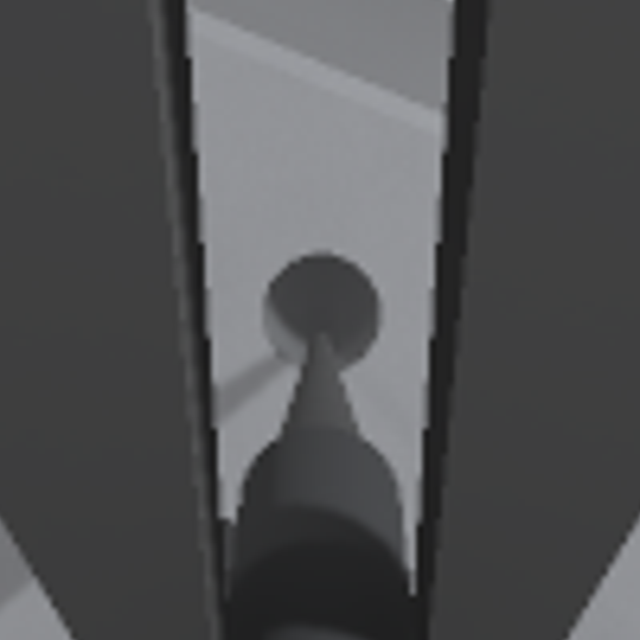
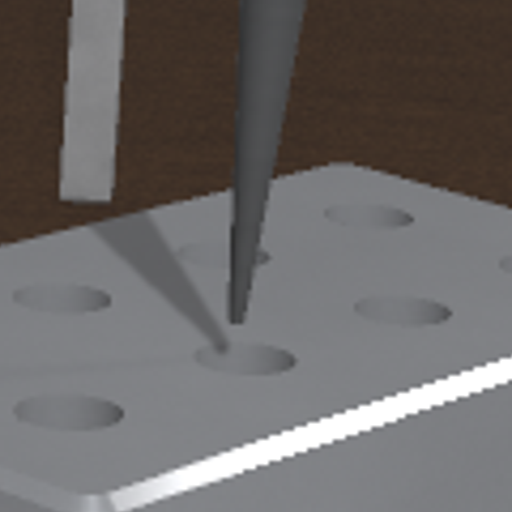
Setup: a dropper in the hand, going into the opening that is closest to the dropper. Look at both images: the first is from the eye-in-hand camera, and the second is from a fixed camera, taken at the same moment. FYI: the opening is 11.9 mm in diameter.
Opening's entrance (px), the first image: (321, 314)
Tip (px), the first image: (319, 341)
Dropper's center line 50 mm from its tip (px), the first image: (319, 493)
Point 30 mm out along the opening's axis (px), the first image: (318, 409)
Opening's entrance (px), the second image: (245, 358)
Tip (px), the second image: (236, 321)
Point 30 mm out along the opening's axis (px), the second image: (263, 103)
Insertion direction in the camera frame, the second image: [-0.08, 0.99, 0.12]
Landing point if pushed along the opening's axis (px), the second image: (233, 356)
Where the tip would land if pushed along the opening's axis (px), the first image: (320, 329)

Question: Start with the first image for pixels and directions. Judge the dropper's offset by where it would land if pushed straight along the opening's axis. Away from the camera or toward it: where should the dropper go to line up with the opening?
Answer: Toward it

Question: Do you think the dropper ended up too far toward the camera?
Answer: No

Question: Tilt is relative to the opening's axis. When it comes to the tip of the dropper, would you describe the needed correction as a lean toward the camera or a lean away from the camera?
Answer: Toward

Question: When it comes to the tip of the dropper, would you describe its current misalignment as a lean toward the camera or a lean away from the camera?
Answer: Away

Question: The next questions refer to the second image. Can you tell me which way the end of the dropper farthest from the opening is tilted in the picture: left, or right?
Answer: Right

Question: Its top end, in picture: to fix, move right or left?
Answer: left
